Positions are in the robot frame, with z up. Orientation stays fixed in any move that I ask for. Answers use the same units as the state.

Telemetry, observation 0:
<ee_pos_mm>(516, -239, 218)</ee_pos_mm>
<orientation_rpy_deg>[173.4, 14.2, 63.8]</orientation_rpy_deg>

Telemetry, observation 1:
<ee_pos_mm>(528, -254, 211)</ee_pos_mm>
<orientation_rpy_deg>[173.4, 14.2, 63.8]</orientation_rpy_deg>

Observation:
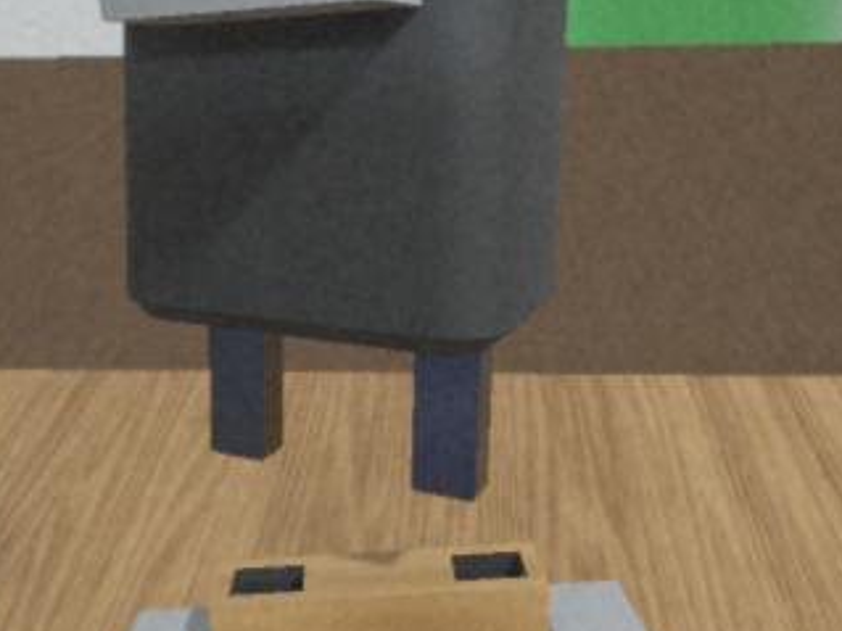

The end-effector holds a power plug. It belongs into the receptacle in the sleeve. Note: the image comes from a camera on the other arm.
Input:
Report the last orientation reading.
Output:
[173.4, 14.2, 63.8]

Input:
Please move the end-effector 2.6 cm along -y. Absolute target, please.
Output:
(528, -280, 211)
